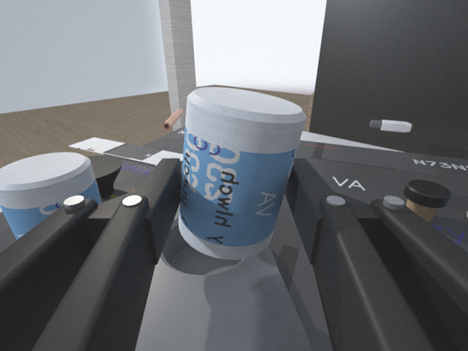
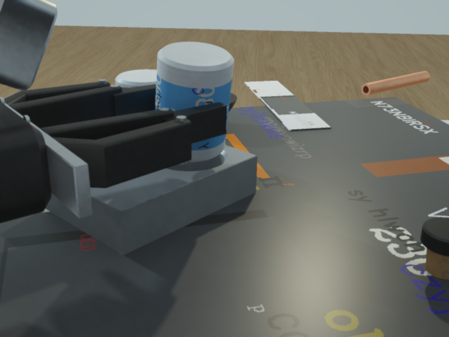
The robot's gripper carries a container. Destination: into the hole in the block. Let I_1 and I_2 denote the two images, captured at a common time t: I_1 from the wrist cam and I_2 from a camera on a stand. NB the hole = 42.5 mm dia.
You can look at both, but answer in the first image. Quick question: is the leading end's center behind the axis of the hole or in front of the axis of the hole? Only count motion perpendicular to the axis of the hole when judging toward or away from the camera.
in front
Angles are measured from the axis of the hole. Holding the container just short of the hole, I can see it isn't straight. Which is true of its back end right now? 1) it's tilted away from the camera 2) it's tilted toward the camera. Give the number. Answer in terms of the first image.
2
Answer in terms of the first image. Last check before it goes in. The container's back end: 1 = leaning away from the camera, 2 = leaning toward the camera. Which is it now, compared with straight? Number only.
2
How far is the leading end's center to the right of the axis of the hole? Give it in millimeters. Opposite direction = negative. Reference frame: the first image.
9
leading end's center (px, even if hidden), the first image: x=225, y=227
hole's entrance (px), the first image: x=206, y=237
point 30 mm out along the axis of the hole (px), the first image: x=202, y=183
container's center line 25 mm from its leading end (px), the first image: x=234, y=178
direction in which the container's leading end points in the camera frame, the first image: [-0.15, 0.88, 0.45]
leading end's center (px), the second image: x=189, y=145
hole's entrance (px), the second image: x=189, y=156
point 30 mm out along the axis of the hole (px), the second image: x=189, y=108
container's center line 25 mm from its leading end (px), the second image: x=192, y=106
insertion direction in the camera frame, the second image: [-0.01, 0.92, 0.39]
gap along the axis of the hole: 11 mm
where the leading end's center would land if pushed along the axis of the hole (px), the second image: x=189, y=163
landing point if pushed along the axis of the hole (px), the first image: x=225, y=247
